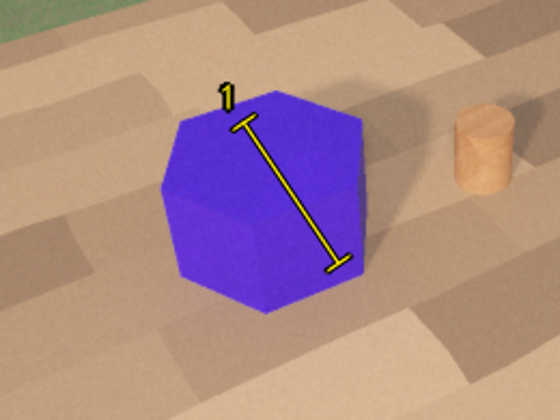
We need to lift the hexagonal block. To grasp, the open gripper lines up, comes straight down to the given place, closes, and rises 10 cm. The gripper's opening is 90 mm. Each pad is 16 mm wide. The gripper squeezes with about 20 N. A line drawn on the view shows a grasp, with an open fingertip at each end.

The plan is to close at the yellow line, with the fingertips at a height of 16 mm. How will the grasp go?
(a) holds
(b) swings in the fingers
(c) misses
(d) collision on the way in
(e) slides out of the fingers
a
